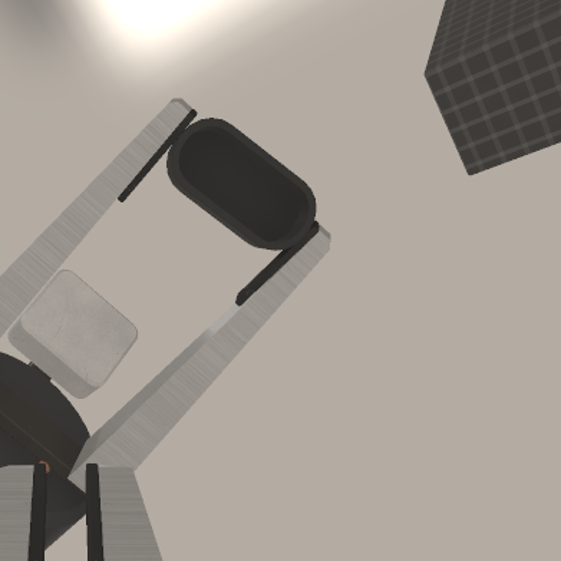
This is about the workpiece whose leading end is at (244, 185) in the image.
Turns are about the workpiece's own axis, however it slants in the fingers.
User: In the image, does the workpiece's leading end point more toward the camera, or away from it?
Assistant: Toward

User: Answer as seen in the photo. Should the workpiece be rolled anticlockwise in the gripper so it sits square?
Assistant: No

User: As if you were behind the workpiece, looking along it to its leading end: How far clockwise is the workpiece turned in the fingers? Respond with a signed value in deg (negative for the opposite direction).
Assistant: 4
